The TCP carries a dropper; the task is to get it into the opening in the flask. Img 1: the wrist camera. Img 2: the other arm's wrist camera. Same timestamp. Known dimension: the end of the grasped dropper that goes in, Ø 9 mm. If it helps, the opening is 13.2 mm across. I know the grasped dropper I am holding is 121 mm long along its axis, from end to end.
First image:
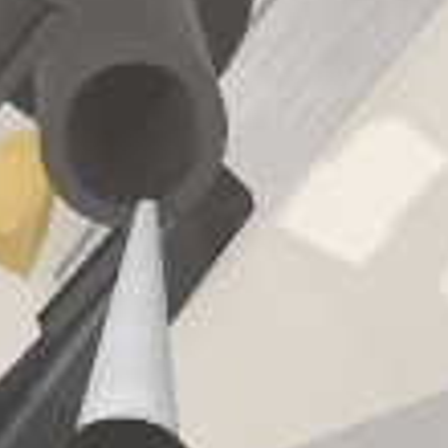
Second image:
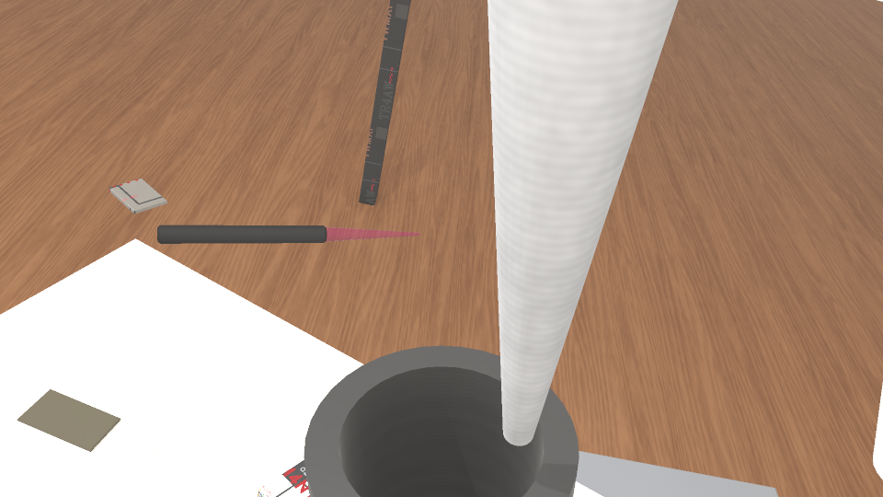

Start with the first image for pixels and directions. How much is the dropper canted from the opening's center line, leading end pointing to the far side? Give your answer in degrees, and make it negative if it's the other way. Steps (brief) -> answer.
Leading end at [147, 208]
30 mm back along its center line: [132, 382]
If it were straight, that would be at [170, 341]
The difference has a component of 33.5 px to the far side
At about 11.57 px/mm, that's 33.5 / 11.57 = 2.9 mm
Its back end leans asin(2.9 / 30) = 6° that way, so its leading end points to the near side
Answer: -6

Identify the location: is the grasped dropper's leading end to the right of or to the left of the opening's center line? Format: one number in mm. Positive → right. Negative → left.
0.1

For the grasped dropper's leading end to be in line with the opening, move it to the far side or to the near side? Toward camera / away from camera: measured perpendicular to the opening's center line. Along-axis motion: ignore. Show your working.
The first image: leading end at [147, 208], opening at [132, 135]
The second image: leading end at [518, 432], opening at [441, 438]
Let g be the gap along the axis, d the offset away from the first image's camera, and s the offset to the right in the first image
s ≈ 0.1 mm
In the first image it looks 6.5 mm out along the axis: 0.31 g + 0.95 d = 6.5
In the second image it looks 0.3 mm out along the axis: 0.65 g - 0.45 d + 0.61 s = 0.3
Solving: g = 4.2 mm, d = 5.5 mm
Answer: near side
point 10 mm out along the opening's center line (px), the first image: [139, 172]
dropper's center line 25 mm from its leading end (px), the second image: [574, 37]
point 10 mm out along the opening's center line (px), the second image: [441, 320]
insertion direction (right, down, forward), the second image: [0.00, 0.82, 0.57]
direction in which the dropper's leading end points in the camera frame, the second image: [-0.01, 0.72, 0.69]
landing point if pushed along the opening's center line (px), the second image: [514, 477]
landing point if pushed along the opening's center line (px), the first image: [144, 192]
